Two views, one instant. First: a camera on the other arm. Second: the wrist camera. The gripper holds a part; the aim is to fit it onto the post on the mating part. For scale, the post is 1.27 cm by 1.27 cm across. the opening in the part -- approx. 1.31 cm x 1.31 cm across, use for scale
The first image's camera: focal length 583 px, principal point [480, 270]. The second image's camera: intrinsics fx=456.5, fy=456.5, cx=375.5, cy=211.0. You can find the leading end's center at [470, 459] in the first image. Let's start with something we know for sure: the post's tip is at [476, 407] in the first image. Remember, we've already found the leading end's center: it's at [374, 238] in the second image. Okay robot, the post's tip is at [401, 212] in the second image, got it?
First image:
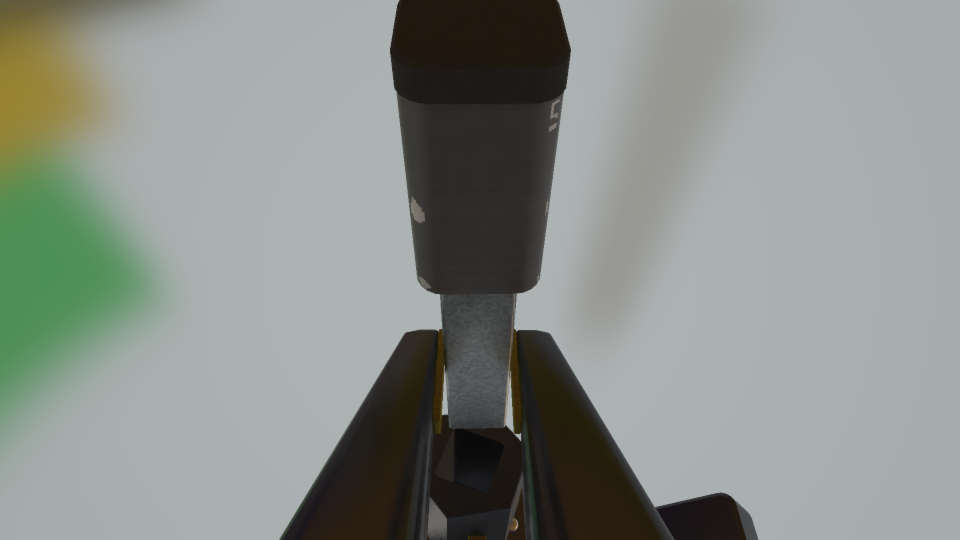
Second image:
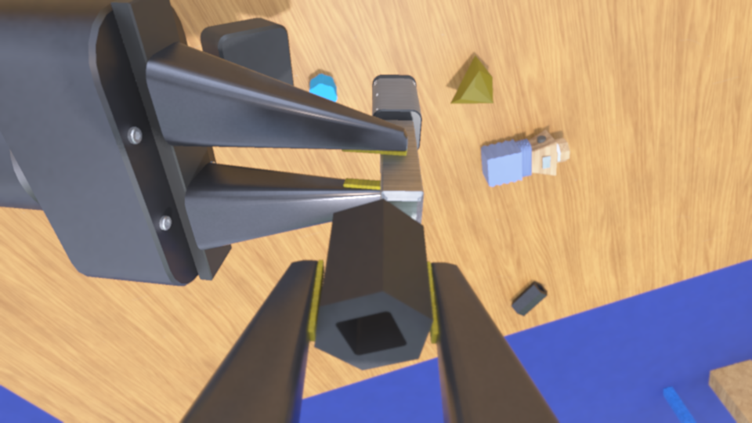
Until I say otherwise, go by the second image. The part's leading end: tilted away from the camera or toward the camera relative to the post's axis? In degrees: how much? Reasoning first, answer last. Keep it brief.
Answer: If it were straight, the part would be seen about 40° from end-on
It's seen about 41° from end-on
Its rear end leans 41 - 40 = 1° away from the camera, so its leading end points toward the camera
So: Toward, 1 deg

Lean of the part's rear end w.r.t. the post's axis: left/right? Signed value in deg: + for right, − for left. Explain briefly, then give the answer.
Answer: Leading end at [374, 238]
30 mm back along its center line: [372, 323]
If it were straight, that would be at [373, 321]
The difference has a component of 1.7 px left
At about 4.32 px/mm, that's 1.7 / 4.32 = 0.4 mm
Its rear end leans asin(0.4 / 30) = 1° that way, so its leading end points right
So: -1

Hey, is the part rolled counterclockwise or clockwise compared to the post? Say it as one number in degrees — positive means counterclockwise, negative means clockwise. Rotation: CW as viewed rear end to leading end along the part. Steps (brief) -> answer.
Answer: Across its leading end, its midline runs from [330, 250] to [420, 225]
Matched to the post, that would run from [326, 237] to [422, 239]
So it's rolled about 21° counterclockwise
So: +21

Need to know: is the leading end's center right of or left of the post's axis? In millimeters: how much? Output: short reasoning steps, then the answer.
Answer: Leading end at [374, 238], post at [401, 212]
Gap along the axis ≈ 10.1 mm
Pushed straight on, it lands at [374, 216]
Its miss has a component of 27.2 px left
Scale that way ≈ 3.33 px/mm
Offset = 27.2 / 3.33 = 8.2 mm
So: Left, 8.2 mm

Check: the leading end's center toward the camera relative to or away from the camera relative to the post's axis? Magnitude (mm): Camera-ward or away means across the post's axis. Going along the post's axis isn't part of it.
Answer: Away, 1.3 mm

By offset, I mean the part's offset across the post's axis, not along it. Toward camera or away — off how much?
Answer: 1.3 mm away from the camera.
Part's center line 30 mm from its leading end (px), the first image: [467, 506]
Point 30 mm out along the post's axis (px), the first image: [476, 461]
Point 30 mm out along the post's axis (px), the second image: [407, 284]
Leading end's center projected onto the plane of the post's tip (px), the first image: [469, 439]

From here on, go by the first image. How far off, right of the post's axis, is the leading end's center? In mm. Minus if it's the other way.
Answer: -1.6
